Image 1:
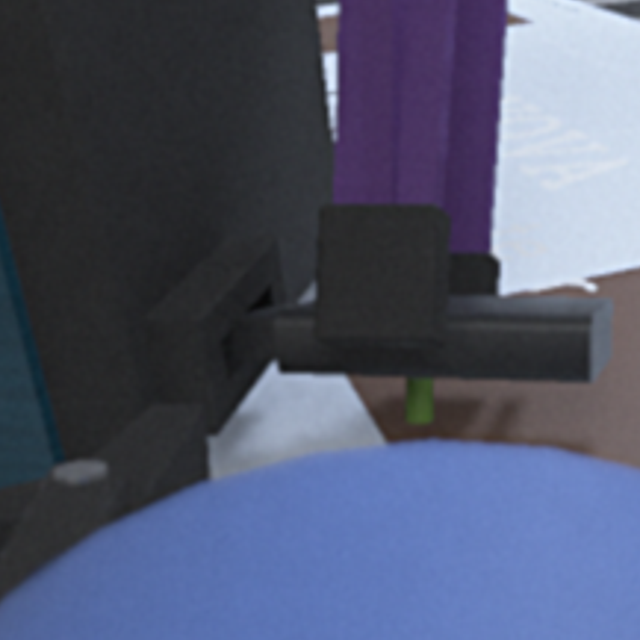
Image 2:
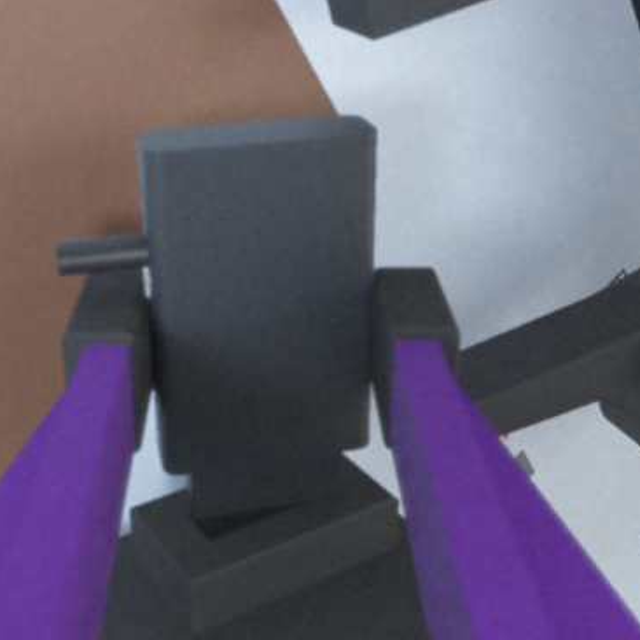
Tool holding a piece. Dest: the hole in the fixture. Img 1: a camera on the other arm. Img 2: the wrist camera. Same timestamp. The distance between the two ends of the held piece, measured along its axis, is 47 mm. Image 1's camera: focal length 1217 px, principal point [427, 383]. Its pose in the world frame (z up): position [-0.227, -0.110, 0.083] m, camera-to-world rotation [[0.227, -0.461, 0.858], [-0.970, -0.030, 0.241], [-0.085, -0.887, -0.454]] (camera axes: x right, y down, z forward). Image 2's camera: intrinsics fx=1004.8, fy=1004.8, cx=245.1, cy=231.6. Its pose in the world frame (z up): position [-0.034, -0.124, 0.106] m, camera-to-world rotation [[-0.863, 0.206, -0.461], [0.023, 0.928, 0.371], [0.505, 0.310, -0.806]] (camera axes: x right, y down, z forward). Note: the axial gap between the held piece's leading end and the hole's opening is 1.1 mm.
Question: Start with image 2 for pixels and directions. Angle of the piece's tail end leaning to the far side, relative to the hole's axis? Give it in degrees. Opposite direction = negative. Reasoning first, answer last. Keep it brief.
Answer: Tip at [264, 494]
30 mm back along its center line: [259, 274]
If it were straight, that would be at [259, 274]
The difference has a component of 0.0 px to the near side
At about 3.62 px/mm, that's 0.0 / 3.62 = 0.0 mm
Its tail end leans asin(0.0 / 30) = 0° that way
So: 0

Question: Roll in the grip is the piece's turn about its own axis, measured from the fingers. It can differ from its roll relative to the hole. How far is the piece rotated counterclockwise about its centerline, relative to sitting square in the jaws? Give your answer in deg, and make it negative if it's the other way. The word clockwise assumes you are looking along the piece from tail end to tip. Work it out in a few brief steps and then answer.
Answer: Across its tip, its midline runs from [193, 504] to [332, 484]
Square in the fingers, that would run from [193, 495] to [335, 493]
So it's rolled about 13° counterclockwise
So: +13

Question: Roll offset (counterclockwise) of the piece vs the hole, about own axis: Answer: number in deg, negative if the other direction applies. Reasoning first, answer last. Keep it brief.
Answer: Across its tip, its midline runs from [193, 504] to [332, 484]
Matched to the hole, that would run from [201, 518] to [323, 471]
So it's rolled about 18° clockwise
So: -18
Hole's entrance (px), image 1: [250, 330]
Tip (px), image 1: [257, 330]
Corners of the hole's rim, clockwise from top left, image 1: [270, 283], [276, 321], [228, 381], [220, 340]
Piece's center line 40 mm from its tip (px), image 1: [549, 336]
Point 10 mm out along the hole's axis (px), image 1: [319, 331]
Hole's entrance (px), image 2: [264, 501]
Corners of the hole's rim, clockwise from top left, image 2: [186, 514], [314, 466], [339, 489], [208, 541]
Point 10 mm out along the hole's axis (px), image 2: [262, 433]
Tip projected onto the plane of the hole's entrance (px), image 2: [264, 501]
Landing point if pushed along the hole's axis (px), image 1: [250, 330]

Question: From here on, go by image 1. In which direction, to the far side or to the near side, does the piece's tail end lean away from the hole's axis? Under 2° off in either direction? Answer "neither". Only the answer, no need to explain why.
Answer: neither
